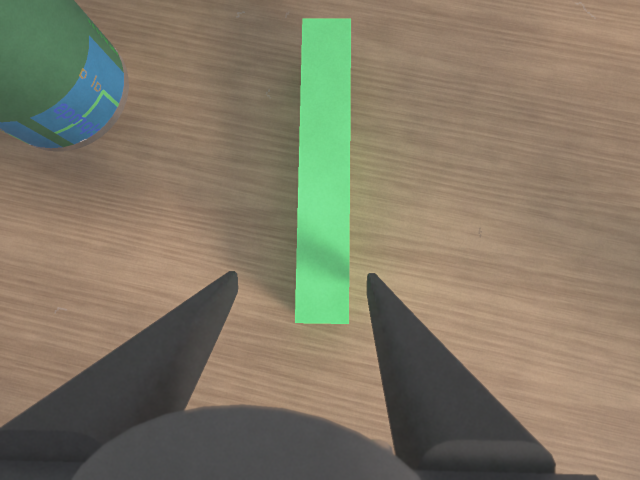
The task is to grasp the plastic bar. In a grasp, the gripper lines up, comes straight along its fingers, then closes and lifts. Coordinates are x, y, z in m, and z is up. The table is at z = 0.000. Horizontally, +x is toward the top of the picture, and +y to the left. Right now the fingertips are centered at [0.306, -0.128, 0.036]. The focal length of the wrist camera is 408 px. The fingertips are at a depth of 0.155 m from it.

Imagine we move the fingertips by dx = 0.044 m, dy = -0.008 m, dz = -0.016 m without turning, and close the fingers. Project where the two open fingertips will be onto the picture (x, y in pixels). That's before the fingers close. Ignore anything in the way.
[266, 180] and [379, 182]

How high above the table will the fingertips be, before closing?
0.020 m

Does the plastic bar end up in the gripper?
Yes

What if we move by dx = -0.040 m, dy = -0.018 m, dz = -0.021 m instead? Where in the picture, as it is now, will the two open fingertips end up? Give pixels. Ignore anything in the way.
[289, 379] and [406, 381]

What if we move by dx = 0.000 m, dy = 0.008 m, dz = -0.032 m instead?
[236, 283] and [342, 285]
